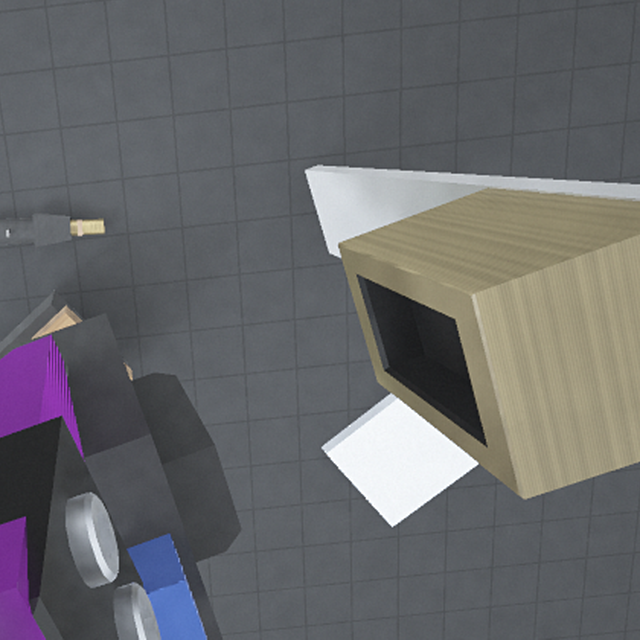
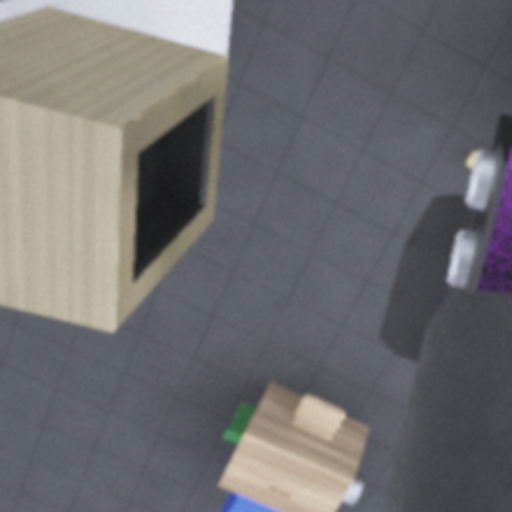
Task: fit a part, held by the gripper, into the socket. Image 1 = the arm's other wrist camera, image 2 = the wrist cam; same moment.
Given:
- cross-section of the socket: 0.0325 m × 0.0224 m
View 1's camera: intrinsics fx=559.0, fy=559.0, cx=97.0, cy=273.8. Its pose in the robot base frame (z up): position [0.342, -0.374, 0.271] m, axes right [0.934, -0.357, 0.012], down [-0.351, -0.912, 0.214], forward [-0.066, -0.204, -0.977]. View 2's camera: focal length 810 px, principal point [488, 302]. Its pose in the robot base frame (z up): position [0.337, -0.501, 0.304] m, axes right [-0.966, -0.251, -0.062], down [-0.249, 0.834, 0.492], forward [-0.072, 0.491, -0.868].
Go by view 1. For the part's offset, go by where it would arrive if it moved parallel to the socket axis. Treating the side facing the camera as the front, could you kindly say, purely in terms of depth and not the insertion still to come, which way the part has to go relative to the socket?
Toward the back
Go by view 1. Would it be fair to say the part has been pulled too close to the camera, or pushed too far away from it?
pulled
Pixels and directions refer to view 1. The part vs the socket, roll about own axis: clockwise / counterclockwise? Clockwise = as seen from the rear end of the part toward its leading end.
clockwise
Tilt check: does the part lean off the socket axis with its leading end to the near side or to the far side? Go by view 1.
far side
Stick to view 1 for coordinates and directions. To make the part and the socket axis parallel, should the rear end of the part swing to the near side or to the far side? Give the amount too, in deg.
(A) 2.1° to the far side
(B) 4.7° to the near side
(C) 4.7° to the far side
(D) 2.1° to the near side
C
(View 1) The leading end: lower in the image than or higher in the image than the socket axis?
lower
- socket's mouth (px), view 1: [413, 349]
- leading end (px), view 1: [205, 445]
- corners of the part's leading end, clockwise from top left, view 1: [175, 375], [215, 444], [241, 529], [198, 445]
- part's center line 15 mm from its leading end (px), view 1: [130, 472]
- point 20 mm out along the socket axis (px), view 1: [314, 384]
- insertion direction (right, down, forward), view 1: [0.93, -0.35, -0.07]
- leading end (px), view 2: [407, 262]
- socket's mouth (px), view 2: [176, 183]
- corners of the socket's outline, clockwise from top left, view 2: [140, 156], [213, 100], [204, 204], [135, 277]
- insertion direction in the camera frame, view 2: [-0.97, -0.25, -0.07]
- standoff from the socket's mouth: 44.4 mm
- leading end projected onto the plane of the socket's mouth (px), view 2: [159, 198]
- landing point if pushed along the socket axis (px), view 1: [436, 364]
